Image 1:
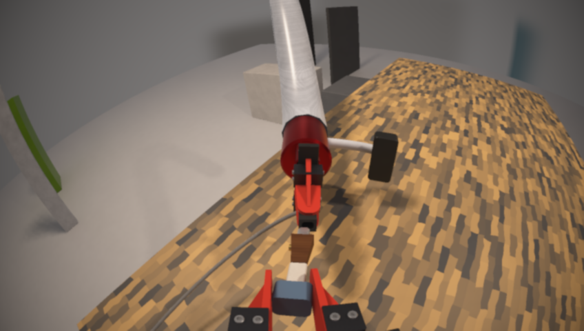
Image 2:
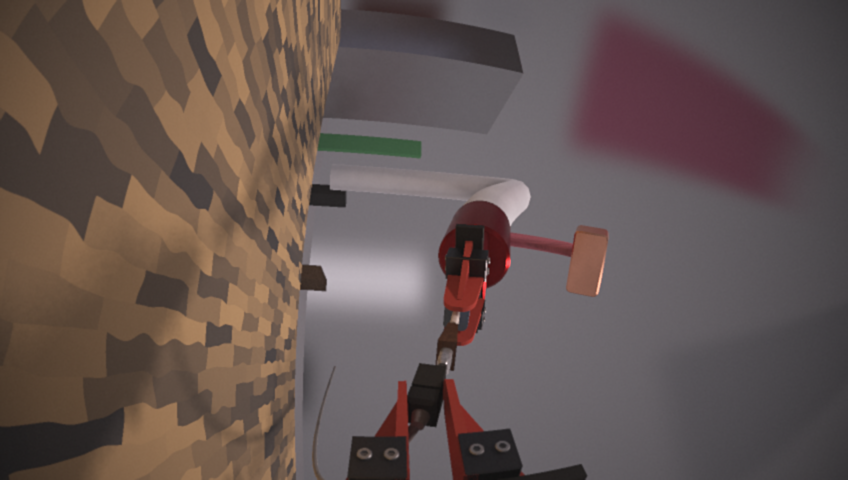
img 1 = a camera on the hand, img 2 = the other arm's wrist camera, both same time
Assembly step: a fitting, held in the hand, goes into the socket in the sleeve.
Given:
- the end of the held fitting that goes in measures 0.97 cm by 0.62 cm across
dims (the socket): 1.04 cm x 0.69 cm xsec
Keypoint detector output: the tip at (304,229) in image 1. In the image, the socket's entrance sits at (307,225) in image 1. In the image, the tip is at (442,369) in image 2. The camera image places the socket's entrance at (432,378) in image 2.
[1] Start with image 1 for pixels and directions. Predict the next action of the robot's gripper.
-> Tilt the fitting's tail end 6° to the right, pivoting on its tip. Twist it 2° clockwise, as seen from its tail end. Shift the fitting 3.1 mm to the right and 2.9 mm away from the viewer. Then guide it straight in.

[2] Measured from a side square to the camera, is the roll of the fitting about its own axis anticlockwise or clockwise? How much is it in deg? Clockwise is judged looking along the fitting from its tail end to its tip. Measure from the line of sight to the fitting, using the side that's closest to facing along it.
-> Anticlockwise, 8°

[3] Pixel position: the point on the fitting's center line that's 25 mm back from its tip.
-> (301,248)

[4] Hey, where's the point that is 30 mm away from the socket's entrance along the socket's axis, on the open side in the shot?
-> (309,246)

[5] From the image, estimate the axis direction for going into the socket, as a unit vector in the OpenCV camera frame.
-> [0.02, -0.29, 0.96]

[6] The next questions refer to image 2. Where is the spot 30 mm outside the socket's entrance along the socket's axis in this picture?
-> (443,341)

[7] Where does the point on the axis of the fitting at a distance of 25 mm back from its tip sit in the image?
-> (448,344)

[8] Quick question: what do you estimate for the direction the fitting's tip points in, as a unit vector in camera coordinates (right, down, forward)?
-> [-0.18, 0.20, -0.96]

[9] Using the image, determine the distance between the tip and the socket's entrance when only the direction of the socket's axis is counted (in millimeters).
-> 11.0 mm

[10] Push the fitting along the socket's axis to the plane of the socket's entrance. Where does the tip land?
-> (438,384)

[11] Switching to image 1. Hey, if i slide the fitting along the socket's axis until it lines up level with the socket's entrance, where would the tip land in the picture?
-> (303,222)
